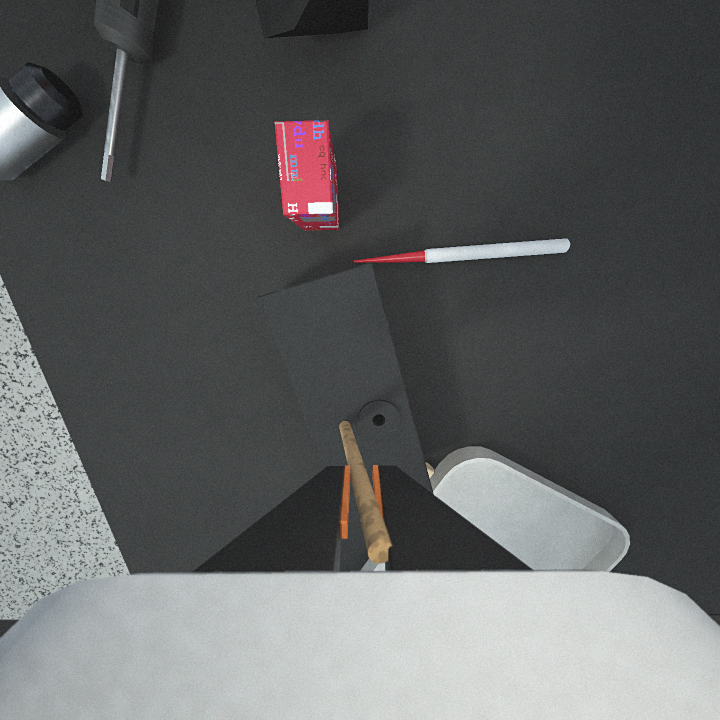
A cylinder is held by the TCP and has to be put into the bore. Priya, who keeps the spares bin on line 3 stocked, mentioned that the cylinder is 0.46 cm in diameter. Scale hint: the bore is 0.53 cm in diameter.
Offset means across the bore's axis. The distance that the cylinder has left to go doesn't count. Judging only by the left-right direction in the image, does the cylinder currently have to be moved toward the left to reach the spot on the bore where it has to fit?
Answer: No

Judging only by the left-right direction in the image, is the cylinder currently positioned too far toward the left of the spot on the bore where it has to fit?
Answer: Yes

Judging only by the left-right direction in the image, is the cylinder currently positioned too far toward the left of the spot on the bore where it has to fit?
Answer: Yes

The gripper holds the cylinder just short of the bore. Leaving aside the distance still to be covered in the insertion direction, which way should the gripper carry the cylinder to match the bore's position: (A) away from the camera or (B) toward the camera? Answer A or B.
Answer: B

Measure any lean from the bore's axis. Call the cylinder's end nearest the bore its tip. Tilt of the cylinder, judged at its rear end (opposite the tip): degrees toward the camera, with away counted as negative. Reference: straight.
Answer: 11°

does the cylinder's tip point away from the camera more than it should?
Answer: yes

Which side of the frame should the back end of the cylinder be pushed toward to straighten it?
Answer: Left

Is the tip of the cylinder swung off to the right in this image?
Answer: No.

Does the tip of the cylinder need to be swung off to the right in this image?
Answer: Yes.
